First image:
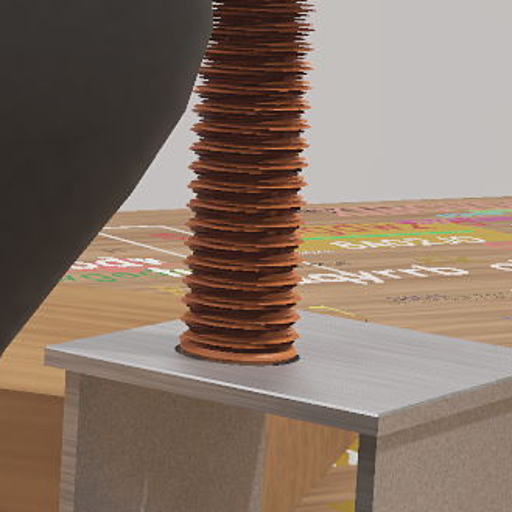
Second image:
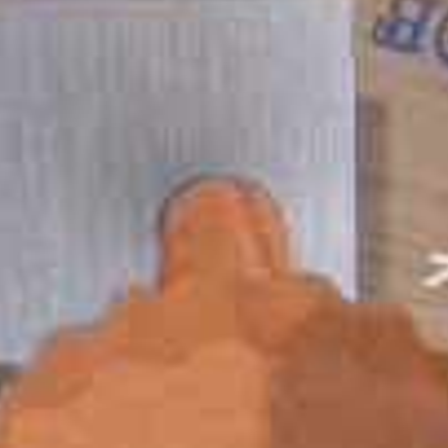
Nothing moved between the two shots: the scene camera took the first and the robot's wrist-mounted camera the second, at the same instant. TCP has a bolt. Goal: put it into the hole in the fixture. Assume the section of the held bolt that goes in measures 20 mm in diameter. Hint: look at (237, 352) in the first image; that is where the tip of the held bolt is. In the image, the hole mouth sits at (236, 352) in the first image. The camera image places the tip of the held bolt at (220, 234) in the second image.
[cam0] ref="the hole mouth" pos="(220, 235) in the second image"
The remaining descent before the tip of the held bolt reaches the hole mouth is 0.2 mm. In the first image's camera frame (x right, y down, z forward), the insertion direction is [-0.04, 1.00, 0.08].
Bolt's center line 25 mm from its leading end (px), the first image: (245, 203)
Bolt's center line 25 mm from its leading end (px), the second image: (224, 295)
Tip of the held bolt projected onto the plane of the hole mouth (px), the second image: (220, 234)
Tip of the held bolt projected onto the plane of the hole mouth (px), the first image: (237, 353)
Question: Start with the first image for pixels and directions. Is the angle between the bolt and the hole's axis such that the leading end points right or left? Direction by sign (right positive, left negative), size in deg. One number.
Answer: 0
